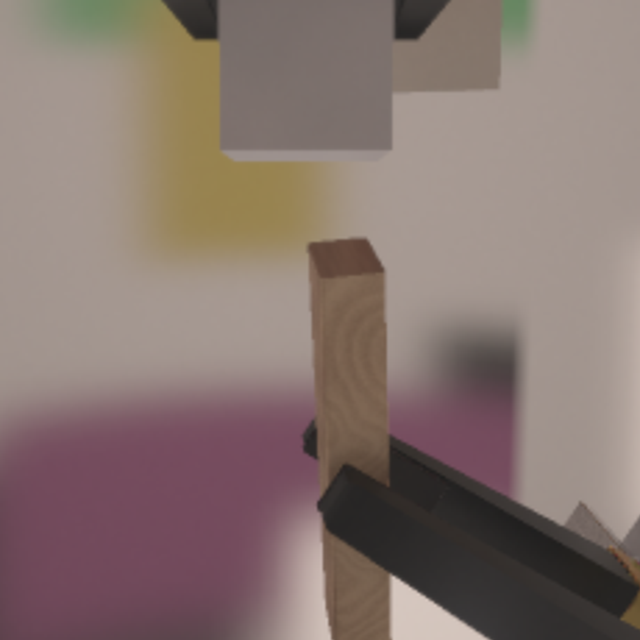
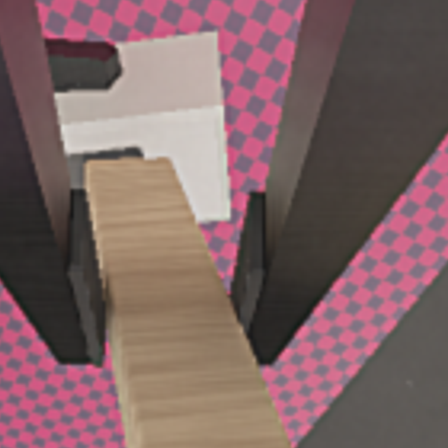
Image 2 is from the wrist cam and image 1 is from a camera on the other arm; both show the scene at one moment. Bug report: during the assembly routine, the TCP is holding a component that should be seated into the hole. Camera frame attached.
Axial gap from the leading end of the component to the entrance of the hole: 23.9 mm
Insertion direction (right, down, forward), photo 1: [0.00, -1.00, -0.09]
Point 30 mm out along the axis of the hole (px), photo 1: [305, 297]
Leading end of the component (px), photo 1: [344, 256]

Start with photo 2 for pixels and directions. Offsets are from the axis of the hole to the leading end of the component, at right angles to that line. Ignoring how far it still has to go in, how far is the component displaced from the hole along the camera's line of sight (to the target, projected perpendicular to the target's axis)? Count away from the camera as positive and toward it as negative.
-10.2 mm
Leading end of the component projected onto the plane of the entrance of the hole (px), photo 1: [345, 142]
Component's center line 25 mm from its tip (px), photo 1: [348, 362]

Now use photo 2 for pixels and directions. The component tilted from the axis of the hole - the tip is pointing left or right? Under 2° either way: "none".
Left

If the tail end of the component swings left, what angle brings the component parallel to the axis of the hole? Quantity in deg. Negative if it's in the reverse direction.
8.5
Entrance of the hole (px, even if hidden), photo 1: [305, 146]
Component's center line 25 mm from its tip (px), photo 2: [143, 241]
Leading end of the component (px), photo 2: [129, 191]

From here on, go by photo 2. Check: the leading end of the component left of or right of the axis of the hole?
Right

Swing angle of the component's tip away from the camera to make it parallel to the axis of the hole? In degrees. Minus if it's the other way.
-5.3

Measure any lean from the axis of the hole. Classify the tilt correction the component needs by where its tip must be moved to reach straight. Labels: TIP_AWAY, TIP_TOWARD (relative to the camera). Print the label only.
TIP_TOWARD
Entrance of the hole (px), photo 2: [106, 182]

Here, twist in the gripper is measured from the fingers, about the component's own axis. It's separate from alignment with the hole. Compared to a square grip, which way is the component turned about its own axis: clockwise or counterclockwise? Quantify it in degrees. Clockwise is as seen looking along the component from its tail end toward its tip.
0.2° counterclockwise
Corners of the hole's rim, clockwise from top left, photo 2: [59, 157], [142, 147], [150, 207], [72, 216]
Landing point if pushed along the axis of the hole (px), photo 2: [134, 145]
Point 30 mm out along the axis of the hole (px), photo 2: [96, 244]

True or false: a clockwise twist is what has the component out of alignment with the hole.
True

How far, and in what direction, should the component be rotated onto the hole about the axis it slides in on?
7.6 degrees counterclockwise
